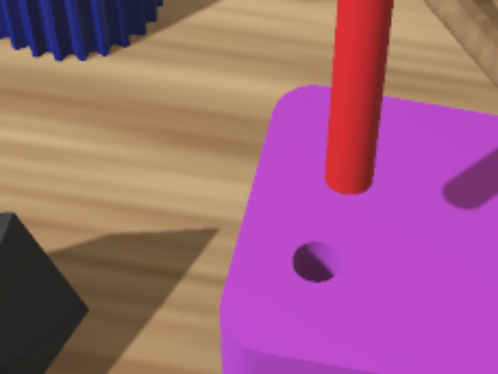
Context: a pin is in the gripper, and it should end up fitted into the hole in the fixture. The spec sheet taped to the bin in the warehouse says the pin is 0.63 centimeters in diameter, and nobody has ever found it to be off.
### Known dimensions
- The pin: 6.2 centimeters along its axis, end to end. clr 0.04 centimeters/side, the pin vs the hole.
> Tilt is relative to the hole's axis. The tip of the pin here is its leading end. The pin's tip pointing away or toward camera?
toward

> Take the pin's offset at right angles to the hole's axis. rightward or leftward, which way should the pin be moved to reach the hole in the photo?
leftward

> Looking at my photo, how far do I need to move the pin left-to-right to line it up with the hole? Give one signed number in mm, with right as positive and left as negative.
-3.3 mm

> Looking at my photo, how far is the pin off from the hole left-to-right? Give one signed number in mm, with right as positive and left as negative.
+3.3 mm
